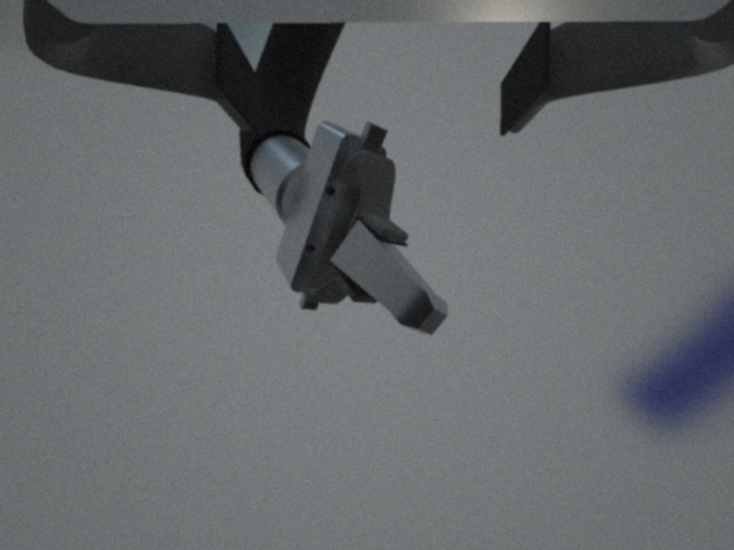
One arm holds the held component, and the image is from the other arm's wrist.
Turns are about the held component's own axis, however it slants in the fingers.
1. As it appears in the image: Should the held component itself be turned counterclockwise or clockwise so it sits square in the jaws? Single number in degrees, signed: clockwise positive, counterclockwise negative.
-17
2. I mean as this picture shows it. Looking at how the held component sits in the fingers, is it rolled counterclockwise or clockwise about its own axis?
Clockwise
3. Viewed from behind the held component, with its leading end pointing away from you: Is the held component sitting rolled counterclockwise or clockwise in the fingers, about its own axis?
Counterclockwise
